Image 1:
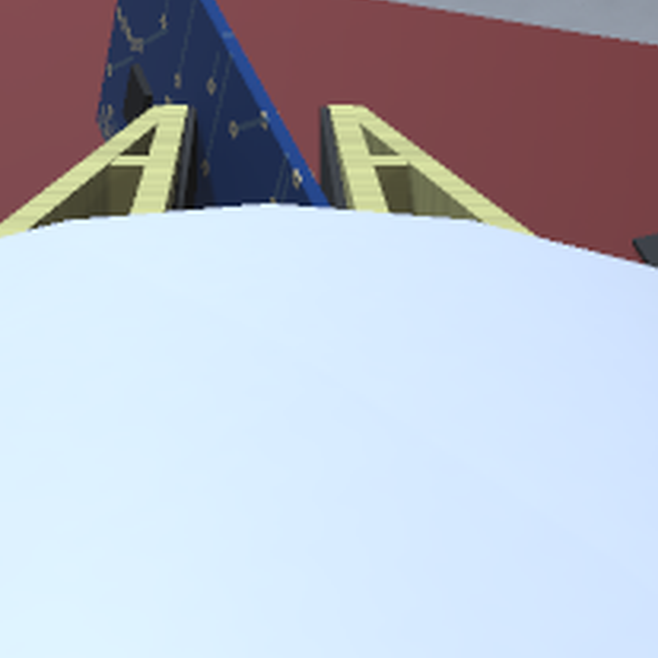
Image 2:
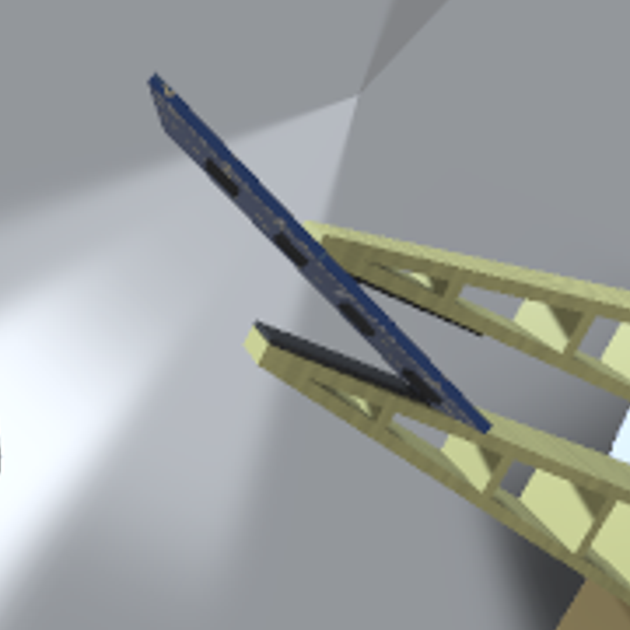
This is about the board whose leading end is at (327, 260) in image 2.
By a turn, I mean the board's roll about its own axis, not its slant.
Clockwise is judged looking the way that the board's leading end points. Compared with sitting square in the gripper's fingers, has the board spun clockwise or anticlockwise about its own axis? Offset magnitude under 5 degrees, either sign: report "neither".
Anticlockwise

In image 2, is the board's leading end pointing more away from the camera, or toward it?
Toward

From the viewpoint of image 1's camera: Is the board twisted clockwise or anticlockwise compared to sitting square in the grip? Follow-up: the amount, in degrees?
Anticlockwise, 19.9 degrees
